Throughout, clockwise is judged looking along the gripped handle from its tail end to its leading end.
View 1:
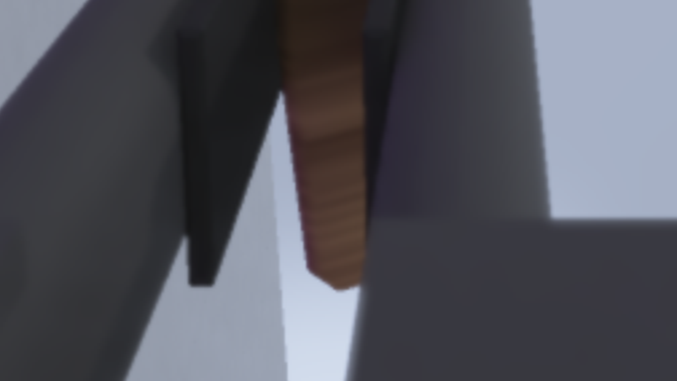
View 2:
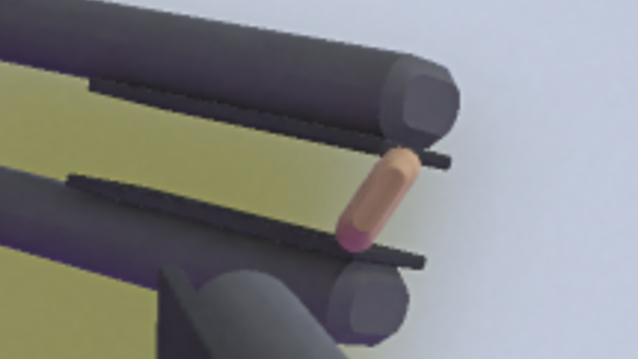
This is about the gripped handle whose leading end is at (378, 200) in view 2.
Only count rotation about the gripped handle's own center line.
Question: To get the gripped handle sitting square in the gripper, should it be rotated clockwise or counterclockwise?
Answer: Clockwise
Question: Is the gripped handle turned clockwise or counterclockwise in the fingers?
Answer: Counterclockwise
